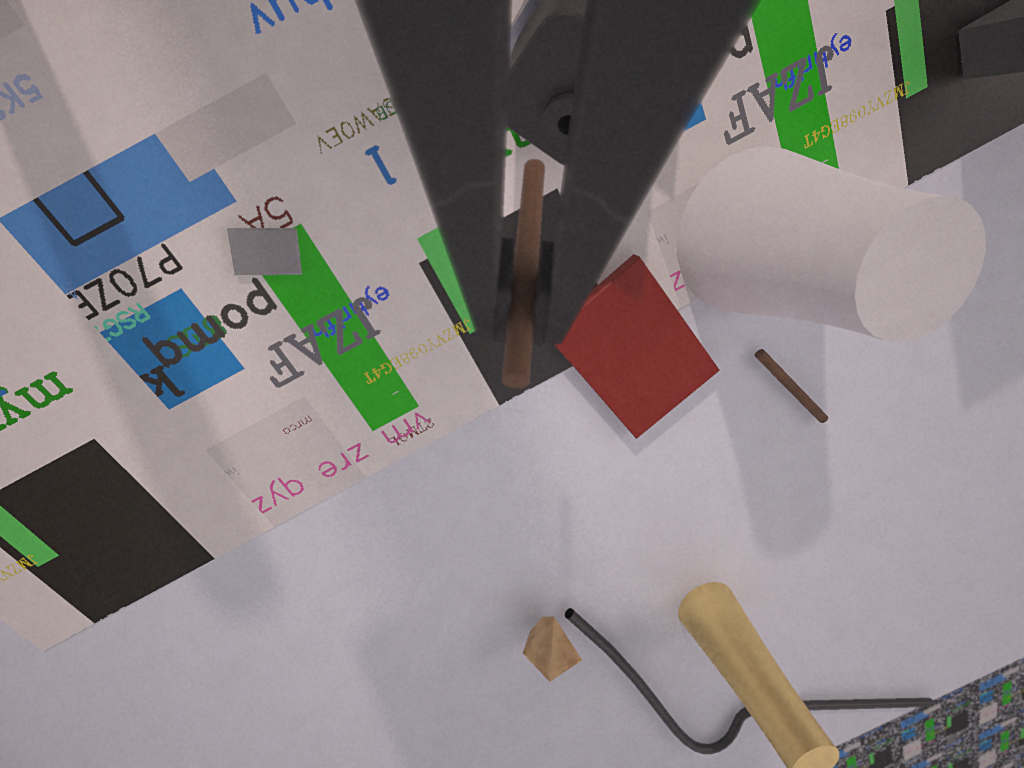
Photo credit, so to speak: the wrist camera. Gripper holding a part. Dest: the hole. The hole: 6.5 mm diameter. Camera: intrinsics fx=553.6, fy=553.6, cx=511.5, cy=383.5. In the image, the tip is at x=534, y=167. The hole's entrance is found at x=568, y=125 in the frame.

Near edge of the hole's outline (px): x=571, y=115
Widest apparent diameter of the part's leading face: 21 px
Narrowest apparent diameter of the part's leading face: 18 px
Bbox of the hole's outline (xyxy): [557, 114, 580, 135]
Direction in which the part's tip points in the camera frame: [0.08, -0.86, 0.50]
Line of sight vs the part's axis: 39°
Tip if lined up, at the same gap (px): x=540, y=233
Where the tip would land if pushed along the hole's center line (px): x=566, y=57
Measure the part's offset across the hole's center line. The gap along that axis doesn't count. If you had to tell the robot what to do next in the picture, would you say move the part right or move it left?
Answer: I'd say move it right.
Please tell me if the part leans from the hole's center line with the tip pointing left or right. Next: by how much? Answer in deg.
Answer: Left, 7°
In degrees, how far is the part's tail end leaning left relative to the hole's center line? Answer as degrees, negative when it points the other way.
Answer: -7
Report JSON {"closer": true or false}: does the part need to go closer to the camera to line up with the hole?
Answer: {"closer": false}
